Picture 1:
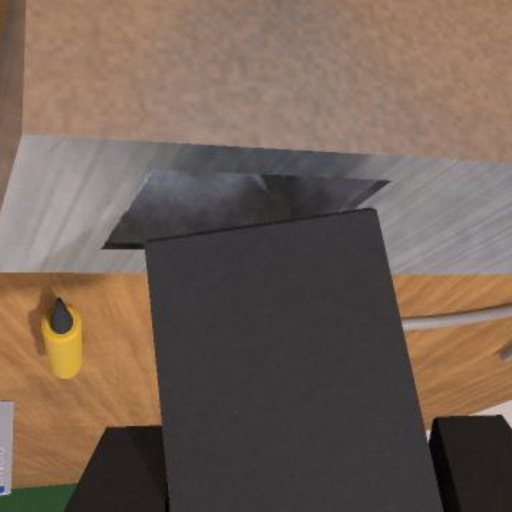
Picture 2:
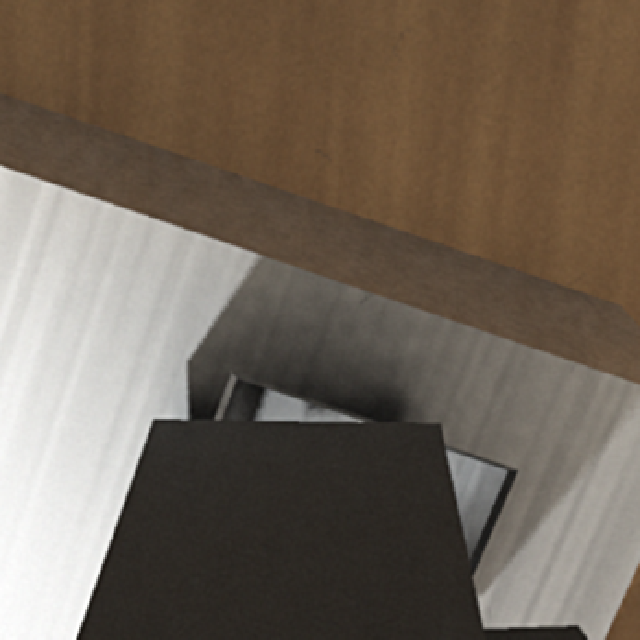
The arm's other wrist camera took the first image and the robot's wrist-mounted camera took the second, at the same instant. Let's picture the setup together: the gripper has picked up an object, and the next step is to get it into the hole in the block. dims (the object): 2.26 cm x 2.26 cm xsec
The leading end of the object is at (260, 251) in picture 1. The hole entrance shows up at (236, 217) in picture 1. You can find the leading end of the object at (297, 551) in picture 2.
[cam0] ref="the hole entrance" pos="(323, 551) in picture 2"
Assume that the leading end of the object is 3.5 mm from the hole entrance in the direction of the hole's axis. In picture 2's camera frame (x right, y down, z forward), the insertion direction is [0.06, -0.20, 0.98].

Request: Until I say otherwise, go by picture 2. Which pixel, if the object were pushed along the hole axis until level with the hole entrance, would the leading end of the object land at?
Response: (296, 529)
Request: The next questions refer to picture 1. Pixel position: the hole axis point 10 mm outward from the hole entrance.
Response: (244, 310)
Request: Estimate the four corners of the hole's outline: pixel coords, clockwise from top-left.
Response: (157, 172), (383, 182), (294, 250), (106, 247)
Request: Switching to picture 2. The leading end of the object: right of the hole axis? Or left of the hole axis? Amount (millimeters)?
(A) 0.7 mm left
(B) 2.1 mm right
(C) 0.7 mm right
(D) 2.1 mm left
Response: D
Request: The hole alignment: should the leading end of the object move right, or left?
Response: Right
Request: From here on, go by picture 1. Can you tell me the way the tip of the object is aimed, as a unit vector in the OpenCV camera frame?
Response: [-0.14, -0.90, 0.42]
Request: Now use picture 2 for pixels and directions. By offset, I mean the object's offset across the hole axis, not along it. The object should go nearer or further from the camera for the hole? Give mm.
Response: Further, 2.1 mm.
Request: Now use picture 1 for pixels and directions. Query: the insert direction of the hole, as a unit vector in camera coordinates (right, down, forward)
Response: [-0.09, -0.89, 0.44]
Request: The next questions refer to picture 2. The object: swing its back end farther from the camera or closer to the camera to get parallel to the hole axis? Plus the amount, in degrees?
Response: 1° farther
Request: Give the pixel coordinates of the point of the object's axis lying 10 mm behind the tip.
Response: (293, 617)
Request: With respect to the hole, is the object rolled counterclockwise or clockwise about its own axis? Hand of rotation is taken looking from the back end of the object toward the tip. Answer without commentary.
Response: Counterclockwise
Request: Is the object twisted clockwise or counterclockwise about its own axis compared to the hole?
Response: Counterclockwise
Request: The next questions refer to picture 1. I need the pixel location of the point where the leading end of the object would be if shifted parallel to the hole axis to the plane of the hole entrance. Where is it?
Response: (257, 221)
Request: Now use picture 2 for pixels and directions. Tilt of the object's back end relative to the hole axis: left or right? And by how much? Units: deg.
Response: 3° left
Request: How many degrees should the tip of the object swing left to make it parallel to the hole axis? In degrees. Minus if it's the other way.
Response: 3
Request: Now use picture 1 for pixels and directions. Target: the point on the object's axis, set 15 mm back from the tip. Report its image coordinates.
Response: (282, 396)
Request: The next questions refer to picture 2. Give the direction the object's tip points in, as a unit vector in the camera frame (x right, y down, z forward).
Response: [0.12, -0.18, 0.98]
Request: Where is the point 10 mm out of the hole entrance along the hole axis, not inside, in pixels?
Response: (330, 618)
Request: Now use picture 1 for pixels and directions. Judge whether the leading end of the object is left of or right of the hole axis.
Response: Right
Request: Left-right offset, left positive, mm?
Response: -2.2 mm
